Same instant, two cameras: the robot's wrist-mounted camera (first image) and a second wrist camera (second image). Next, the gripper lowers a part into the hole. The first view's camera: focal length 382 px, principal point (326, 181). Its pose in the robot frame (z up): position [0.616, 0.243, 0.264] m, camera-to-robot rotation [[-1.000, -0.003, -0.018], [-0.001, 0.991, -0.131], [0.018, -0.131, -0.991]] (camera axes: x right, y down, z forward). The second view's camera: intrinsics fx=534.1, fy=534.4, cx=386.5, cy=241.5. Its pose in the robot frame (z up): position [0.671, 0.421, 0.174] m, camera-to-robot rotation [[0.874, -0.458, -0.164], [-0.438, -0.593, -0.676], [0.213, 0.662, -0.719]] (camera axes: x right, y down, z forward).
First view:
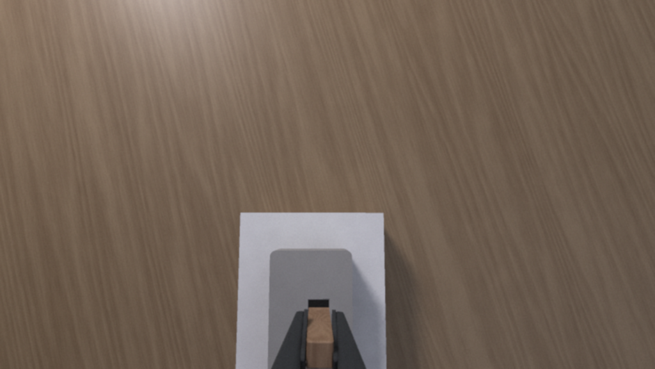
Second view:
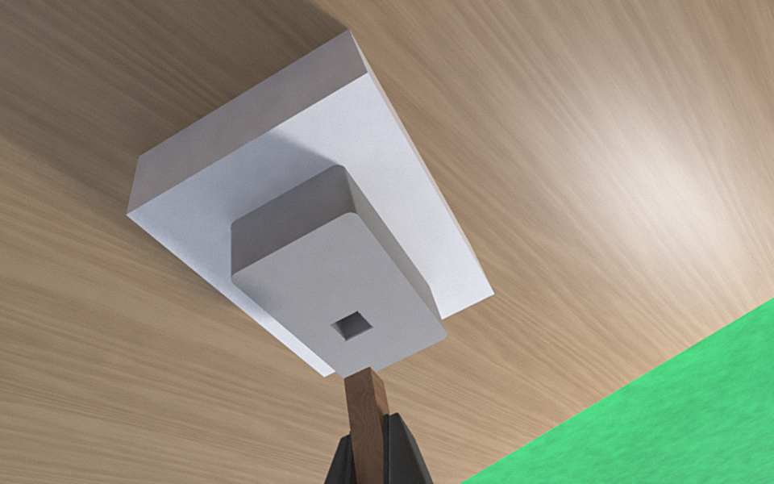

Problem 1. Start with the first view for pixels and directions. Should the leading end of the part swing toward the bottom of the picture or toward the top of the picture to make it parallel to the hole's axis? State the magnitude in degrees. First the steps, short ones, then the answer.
Leading end at (318, 317)
30 mm back along its center line: (319, 340)
If it were straight, that would be at (318, 334)
The difference has a component of 6.4 px toward the bottom of the picture
At about 2.69 px/mm, that's 6.4 / 2.69 = 2.4 mm
Its back end leans asin(2.4 / 30) = 5° that way, so its leading end points toward the top of the picture
Answer: 5° down

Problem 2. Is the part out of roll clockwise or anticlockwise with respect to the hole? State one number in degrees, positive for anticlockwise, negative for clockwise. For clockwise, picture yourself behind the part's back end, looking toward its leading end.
-1

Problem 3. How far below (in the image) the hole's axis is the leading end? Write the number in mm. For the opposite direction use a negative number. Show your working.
Leading end at (318, 317), hole at (318, 310)
Gap along the axis ≈ 21.0 mm
Pushed straight in, it lands at (318, 308)
Its miss has a component of 2.0 px toward the top of the picture
Scale that way ≈ 1.99 px/mm
Offset = 2.0 / 1.99 = 1.0 mm
Answer: -1.0

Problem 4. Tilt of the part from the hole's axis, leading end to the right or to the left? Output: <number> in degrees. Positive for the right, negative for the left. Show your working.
Leading end at (318, 317)
30 mm back along its center line: (319, 340)
If it were straight, that would be at (318, 334)
The difference has a component of 0.8 px to the right
At about 2.57 px/mm, that's 0.8 / 2.57 = 0.3 mm
Its back end leans asin(0.3 / 30) = 1° that way, so its leading end points to the left
Answer: -1
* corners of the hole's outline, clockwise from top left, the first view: (308, 299), (329, 299), (329, 321), (308, 321)
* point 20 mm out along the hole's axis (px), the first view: (318, 319)
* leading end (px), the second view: (363, 378)
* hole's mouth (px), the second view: (351, 326)
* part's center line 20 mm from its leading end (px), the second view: (372, 434)
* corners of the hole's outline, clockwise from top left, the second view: (330, 325), (357, 311), (372, 327), (345, 340)
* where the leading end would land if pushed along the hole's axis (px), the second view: (352, 327)
